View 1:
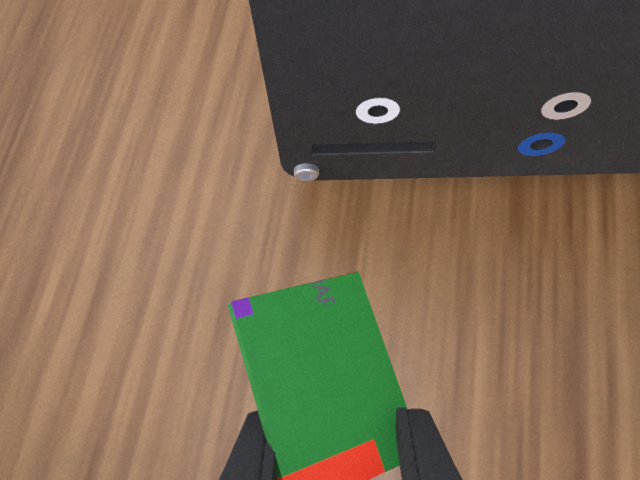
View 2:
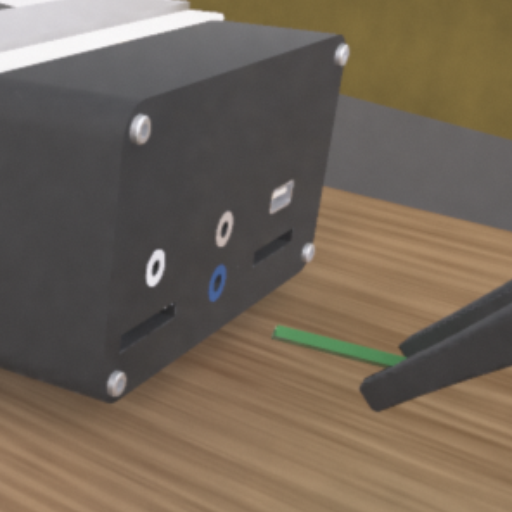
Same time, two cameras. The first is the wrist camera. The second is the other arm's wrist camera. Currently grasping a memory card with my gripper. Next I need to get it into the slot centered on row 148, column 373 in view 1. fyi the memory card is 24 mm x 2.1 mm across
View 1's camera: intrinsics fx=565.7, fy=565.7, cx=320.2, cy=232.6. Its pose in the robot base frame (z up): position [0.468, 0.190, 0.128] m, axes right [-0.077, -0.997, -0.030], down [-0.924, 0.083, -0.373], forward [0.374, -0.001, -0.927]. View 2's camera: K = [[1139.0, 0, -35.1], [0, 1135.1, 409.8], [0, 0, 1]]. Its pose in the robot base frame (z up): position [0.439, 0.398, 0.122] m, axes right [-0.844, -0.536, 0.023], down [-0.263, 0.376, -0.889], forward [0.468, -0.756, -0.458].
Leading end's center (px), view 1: (296, 286)
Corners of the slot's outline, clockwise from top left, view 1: (311, 145), (436, 142), (433, 151), (312, 154)
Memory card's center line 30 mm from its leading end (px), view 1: (355, 469)
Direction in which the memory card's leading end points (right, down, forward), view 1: [-0.31, -0.92, 0.25]
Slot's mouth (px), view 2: (149, 326)
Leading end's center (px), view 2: (274, 332)
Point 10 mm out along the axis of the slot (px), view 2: (190, 337)
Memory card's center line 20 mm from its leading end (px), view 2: (379, 359)
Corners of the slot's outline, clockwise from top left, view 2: (121, 336), (176, 301), (175, 317), (120, 352)
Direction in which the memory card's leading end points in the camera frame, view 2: [-0.94, -0.27, 0.22]
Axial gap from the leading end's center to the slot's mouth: 34 mm
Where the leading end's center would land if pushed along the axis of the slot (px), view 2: (120, 291)
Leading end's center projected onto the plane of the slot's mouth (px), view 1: (297, 115)
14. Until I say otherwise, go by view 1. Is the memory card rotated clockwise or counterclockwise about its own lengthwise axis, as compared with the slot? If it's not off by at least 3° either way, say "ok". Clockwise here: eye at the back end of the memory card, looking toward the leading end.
Clockwise
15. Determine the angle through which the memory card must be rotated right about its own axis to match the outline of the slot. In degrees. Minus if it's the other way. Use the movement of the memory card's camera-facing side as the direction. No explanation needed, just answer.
-25
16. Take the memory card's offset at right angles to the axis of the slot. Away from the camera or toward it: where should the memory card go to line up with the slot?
Away from it
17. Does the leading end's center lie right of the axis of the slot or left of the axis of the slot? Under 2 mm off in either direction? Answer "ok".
Left
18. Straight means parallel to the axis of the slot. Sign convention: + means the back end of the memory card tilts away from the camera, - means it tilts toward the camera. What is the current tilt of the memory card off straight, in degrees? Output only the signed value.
+7
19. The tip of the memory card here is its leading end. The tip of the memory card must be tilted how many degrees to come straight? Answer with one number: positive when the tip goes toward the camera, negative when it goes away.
-7°
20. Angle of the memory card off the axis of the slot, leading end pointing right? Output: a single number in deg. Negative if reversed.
-18
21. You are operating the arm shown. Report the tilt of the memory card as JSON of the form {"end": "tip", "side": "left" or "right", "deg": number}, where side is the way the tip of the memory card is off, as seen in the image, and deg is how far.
{"end": "tip", "side": "left", "deg": 18}
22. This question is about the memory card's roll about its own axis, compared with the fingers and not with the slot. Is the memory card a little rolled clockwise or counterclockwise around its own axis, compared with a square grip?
Clockwise
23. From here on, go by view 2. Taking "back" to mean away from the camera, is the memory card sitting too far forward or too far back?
too far forward
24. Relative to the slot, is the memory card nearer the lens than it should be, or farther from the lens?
Nearer
